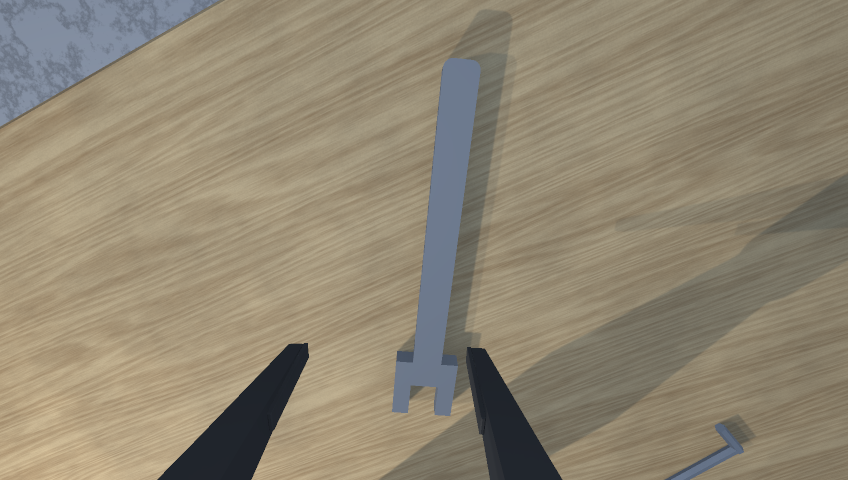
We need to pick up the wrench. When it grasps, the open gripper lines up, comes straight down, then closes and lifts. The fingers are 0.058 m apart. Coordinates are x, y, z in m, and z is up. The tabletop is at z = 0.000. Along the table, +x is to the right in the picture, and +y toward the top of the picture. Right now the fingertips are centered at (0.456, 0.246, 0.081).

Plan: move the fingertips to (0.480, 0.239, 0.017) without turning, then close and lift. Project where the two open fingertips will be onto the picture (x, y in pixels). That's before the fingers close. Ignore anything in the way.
(390, 287) and (495, 290)

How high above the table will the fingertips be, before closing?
0.017 m

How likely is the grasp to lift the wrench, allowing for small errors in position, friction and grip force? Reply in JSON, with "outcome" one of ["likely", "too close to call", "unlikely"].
{"outcome": "unlikely"}
